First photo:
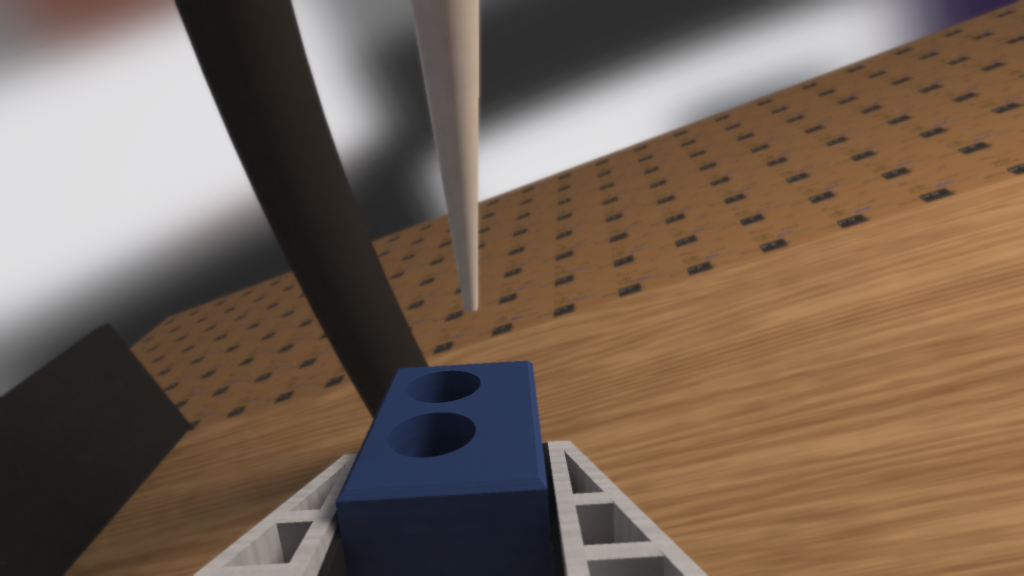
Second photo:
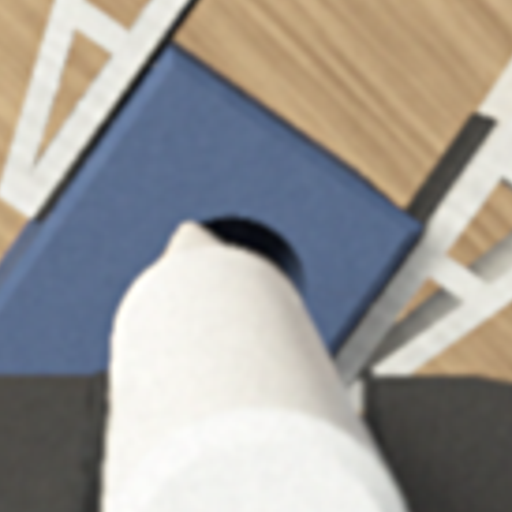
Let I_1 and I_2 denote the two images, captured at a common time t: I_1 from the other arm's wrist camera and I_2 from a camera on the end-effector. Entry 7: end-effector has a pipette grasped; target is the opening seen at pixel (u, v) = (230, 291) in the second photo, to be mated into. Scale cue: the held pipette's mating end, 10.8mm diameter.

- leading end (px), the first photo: [471, 309]
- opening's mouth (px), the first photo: [432, 433]
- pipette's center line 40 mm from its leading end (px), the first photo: [448, 43]
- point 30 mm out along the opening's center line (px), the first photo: [414, 272]
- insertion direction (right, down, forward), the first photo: [0.06, 0.96, 0.26]
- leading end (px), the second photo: [190, 234]
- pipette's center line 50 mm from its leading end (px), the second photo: [210, 334]
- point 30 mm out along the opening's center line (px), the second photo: [246, 346]
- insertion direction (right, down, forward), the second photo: [-0.06, -0.07, 1.00]
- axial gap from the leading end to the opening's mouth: 24.3 mm
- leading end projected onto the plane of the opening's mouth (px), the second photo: [183, 203]
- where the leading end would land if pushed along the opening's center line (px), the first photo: [482, 443]

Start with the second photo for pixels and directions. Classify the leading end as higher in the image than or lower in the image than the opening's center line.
higher

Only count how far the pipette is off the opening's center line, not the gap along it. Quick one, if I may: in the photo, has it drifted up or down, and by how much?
Up, 9.2 mm

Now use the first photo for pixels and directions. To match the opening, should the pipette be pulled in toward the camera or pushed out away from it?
Pushed out

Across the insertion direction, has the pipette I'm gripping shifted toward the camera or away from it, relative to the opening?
It has shifted toward the camera.
